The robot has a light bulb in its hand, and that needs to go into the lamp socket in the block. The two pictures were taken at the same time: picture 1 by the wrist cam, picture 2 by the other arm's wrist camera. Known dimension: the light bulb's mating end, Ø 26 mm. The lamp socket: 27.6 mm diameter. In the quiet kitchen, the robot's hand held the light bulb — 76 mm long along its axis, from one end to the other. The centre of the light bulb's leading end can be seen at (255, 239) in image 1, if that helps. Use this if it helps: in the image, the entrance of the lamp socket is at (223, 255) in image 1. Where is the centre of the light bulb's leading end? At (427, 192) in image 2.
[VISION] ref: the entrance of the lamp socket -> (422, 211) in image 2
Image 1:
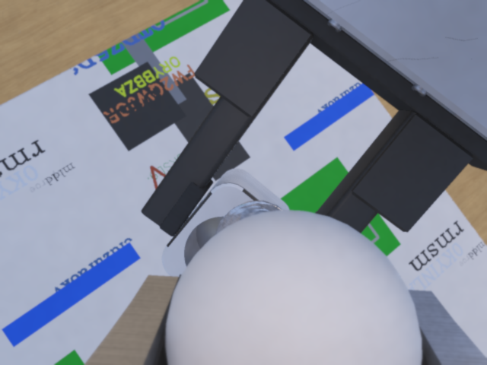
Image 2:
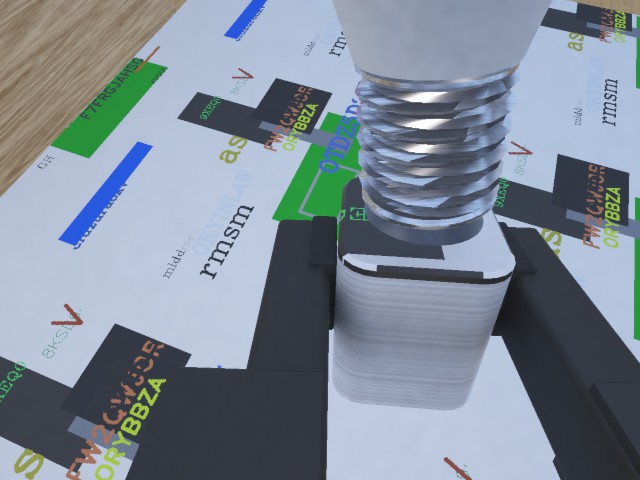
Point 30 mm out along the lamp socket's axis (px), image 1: (213, 291)
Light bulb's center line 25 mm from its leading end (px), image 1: (266, 270)
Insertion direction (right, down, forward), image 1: [0.05, -0.15, 0.99]
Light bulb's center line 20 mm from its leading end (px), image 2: (433, 89)
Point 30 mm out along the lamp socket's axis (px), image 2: (445, 81)
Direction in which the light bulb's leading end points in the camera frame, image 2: [0.09, 0.78, 0.61]
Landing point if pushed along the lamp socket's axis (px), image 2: (417, 246)
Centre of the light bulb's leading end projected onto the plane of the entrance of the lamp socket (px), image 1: (256, 229)
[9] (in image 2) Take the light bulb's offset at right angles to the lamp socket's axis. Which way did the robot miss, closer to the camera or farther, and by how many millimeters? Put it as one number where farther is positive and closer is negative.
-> -15 mm
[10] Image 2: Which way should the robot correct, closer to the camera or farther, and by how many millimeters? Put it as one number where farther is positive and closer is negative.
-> +15 mm
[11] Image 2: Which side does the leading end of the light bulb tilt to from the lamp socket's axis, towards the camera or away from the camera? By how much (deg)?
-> 5 deg away
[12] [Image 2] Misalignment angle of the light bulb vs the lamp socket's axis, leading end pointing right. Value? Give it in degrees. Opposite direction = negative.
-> 5
